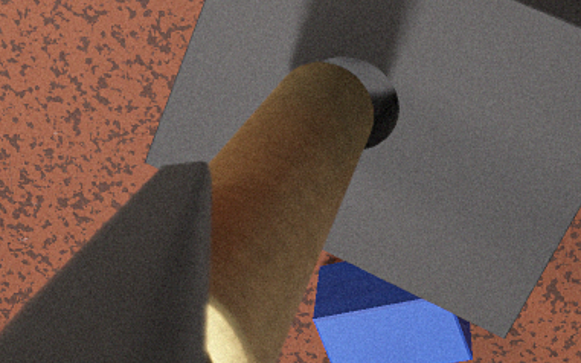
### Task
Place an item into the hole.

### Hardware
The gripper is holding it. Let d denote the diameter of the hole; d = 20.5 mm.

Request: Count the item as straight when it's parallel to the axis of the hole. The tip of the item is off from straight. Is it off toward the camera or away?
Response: away

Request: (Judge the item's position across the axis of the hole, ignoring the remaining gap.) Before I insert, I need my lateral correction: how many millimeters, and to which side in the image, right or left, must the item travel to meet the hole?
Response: 3.9 mm, right

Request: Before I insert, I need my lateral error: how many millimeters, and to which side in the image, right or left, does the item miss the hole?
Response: 3.9 mm, left

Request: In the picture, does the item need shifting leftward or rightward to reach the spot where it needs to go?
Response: It needs shifting rightward.

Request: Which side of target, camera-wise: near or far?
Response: Near.

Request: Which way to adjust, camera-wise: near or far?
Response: Far.
